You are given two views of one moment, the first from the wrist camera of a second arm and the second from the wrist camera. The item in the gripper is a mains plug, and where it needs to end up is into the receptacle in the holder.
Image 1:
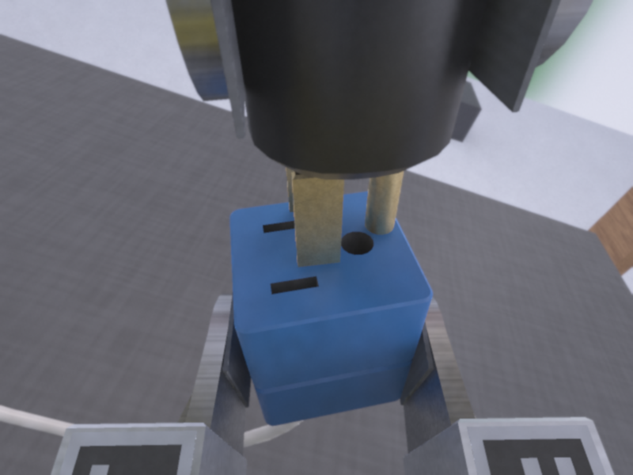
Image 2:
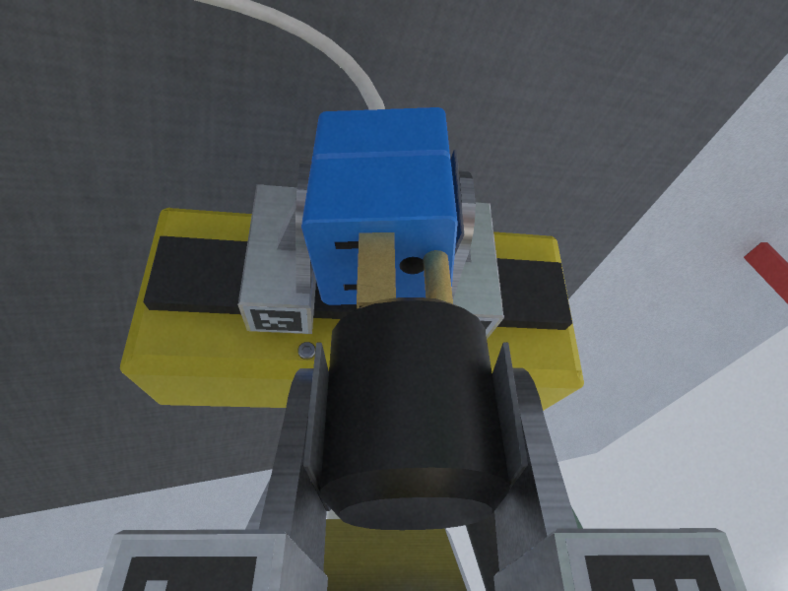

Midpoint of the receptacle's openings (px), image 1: (320, 248)
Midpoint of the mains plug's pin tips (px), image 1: (343, 230)
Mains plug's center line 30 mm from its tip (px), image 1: (354, 27)
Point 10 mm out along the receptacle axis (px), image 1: (319, 198)
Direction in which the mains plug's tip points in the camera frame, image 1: [0.01, 0.72, 0.70]
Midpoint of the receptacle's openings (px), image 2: (382, 266)
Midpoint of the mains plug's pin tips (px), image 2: (404, 257)
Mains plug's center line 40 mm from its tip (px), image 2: (413, 468)
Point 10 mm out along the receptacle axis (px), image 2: (382, 308)
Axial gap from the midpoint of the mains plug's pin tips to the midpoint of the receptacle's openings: 0 mm
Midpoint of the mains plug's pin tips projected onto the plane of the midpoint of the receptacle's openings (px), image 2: (404, 256)
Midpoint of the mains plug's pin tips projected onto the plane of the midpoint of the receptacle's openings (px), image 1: (343, 232)
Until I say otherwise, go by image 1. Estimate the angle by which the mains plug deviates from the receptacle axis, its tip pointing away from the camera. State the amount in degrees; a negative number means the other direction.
-1
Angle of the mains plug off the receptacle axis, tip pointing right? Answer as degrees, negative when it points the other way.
-1
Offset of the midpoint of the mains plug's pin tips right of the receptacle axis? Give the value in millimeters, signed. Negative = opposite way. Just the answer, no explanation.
4
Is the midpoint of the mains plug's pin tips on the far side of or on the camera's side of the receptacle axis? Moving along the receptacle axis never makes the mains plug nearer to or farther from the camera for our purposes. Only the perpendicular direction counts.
Far side
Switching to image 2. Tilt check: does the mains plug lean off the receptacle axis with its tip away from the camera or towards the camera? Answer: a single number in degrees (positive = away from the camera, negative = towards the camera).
1
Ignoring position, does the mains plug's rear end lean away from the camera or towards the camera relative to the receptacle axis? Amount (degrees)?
Towards, 1°
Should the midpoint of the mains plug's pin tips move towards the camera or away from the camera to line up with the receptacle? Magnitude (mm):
Away, 3 mm
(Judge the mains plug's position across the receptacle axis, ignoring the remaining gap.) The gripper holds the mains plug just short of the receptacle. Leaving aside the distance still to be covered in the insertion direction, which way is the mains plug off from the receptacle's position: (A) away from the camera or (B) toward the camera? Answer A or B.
B
